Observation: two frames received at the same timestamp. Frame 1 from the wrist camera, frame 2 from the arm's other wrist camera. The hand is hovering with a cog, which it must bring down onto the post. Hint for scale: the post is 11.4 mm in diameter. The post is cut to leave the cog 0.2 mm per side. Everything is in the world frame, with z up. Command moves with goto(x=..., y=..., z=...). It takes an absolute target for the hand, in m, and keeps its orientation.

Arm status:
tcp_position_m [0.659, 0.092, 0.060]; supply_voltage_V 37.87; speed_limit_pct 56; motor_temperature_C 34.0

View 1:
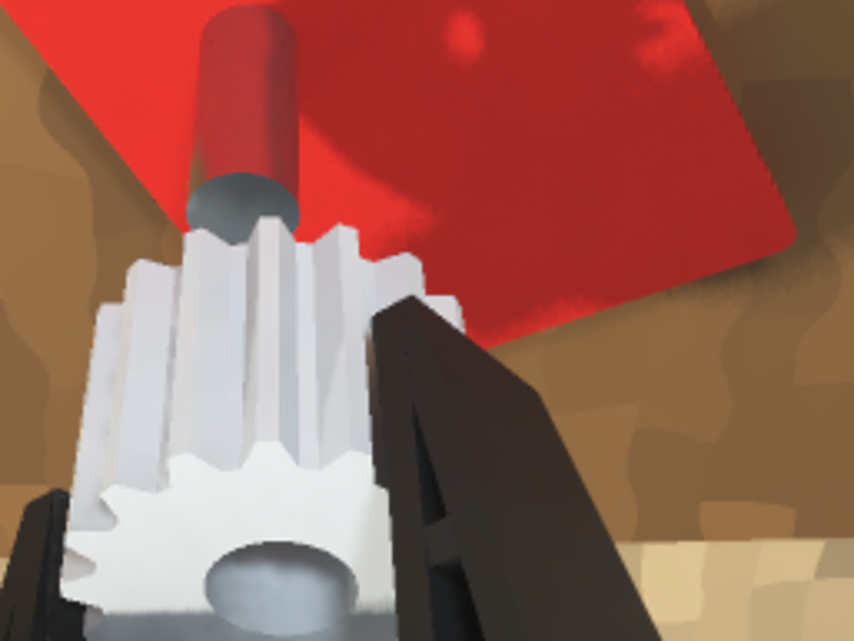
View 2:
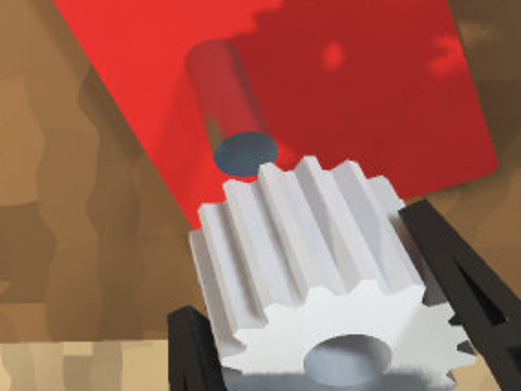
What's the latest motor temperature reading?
34.0 C
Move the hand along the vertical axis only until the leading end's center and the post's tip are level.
goto(x=0.659, y=0.092, z=0.044)
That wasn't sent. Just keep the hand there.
goto(x=0.659, y=0.092, z=0.060)
